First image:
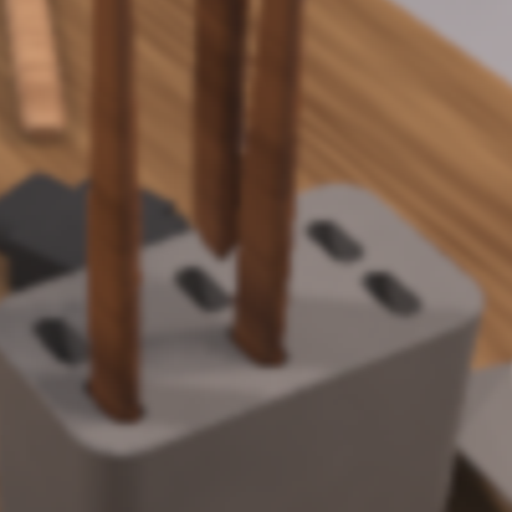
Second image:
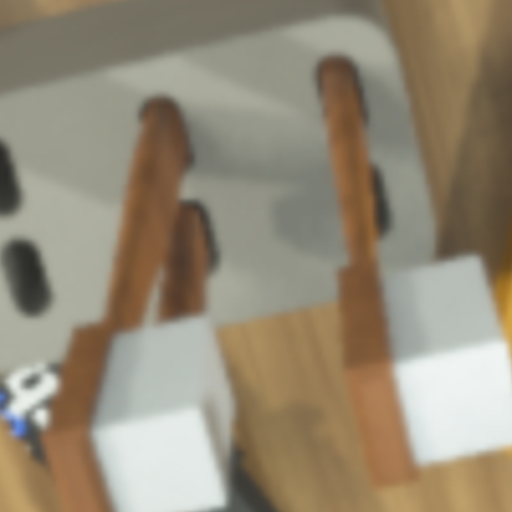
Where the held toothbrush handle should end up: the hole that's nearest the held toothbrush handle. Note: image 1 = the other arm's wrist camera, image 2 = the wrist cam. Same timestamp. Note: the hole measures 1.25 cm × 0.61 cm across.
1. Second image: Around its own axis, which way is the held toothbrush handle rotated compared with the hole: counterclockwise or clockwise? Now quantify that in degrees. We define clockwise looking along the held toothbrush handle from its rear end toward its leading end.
Clockwise, 4°
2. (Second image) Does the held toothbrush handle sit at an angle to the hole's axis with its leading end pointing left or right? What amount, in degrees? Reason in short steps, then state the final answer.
Leading end at (189, 232)
30 mm back along its center line: (182, 310)
If it were straight, that would be at (176, 311)
The difference has a component of 6.1 px right
At about 8.33 px/mm, that's 6.1 / 8.33 = 0.7 mm
Its rear end leans asin(0.7 / 30) = 1° that way, so its leading end points left
=> Left, 1°
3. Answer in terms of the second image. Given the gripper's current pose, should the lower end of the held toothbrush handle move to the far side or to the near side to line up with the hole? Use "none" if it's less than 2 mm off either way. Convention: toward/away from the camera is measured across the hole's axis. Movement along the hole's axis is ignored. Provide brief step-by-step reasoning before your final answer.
The second image: leading end at (189, 232), hole at (194, 239)
The first image: leading end at (215, 248), hole at (202, 289)
Let g be the gap along the axis, d the offset away from the second image's camera, and s the offset to the right in the second image
s ≈ -0.8 mm
In the second image it looks -0.9 mm out along the axis: 0.33 g + 0.95 d = -0.9
In the first image it looks 6.1 mm out along the axis: 0.8 g + 0.59 d - 0.11 s = 6.1
Solving: g = 11.0 mm, d = -4.8 mm
=> Far side
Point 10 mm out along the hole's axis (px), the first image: (204, 235)
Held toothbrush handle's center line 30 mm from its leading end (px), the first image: (220, 65)
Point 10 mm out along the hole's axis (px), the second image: (190, 262)
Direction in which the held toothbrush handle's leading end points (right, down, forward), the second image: [0.00, -0.36, 0.93]
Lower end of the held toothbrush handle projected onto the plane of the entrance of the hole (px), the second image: (193, 207)
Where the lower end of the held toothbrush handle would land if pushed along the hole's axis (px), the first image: (212, 307)
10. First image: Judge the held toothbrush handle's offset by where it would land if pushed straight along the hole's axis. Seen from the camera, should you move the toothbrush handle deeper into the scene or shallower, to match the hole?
Deeper
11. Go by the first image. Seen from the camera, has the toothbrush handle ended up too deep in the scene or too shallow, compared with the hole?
Too shallow
